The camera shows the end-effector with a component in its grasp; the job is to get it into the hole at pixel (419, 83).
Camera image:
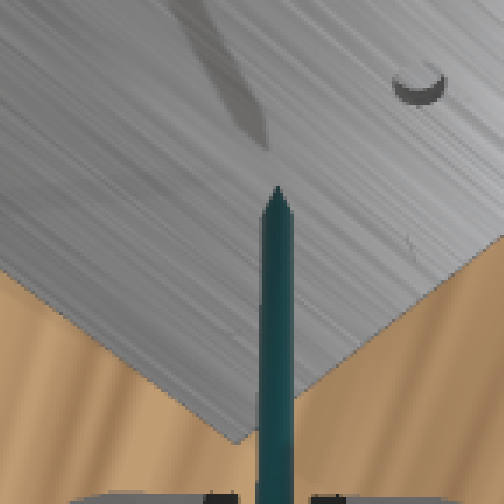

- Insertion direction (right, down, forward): [0.02, -0.43, 0.90]
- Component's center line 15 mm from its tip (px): (276, 338)
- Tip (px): (277, 187)
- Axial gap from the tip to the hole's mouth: 2.0 mm
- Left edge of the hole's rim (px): (392, 84)
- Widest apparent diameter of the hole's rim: 54 px
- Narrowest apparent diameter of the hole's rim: 45 px
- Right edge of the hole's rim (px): (446, 82)
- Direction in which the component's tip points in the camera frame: [0.02, -0.43, 0.90]
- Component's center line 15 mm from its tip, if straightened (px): (276, 338)

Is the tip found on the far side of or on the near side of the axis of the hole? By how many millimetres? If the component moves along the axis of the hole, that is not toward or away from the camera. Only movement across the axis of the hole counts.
6.7 mm to the far side
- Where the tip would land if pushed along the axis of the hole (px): (278, 169)

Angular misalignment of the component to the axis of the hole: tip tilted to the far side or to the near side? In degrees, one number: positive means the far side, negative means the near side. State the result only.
0
